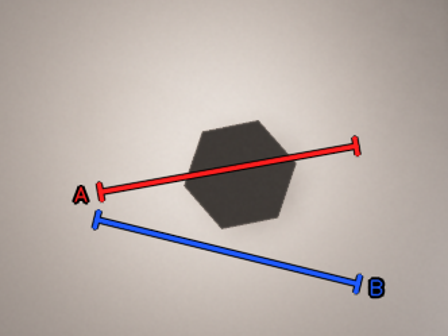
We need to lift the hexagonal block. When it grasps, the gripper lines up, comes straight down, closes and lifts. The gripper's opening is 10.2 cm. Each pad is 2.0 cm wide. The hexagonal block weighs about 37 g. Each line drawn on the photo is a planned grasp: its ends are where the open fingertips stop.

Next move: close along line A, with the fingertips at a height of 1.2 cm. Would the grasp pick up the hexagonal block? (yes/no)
yes
